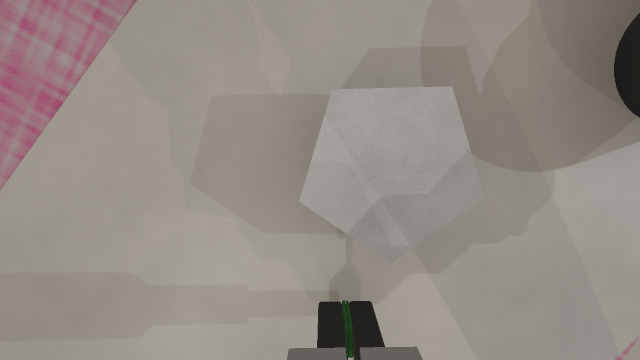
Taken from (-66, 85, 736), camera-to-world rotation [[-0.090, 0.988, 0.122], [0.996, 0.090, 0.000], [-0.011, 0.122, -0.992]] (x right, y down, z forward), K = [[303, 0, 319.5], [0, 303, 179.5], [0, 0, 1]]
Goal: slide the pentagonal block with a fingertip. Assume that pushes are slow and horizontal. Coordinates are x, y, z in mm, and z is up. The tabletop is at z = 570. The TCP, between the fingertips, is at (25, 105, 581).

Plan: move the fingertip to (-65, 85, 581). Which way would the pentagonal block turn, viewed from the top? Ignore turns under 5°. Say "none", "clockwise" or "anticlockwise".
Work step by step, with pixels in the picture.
The push goes from (345, 313) to (323, 145).
In the picture, it goes mostly up.
The center of mass is at (381, 165).
The push's line passes left of the center of mass.
Pushing up, left of the center of mass, turns it clockwise.
Answer: clockwise

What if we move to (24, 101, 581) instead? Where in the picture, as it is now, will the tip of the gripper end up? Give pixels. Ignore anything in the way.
(337, 312)
